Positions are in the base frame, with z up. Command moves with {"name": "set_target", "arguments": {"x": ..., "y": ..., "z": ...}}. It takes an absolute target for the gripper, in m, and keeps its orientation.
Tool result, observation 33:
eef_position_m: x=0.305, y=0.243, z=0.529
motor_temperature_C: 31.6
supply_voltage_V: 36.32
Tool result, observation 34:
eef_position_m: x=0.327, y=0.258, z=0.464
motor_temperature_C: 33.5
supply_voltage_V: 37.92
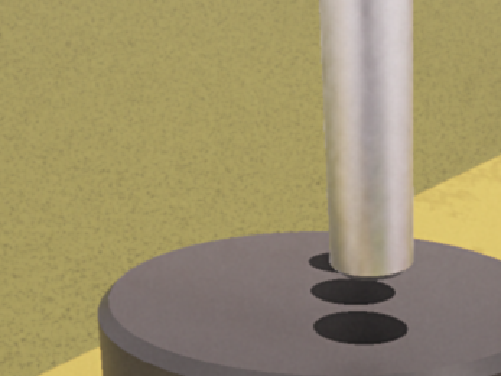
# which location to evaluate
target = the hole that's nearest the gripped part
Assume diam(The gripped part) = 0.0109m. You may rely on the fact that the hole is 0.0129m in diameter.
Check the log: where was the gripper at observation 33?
x=0.305, y=0.243, z=0.529
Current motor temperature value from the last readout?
33.5 C
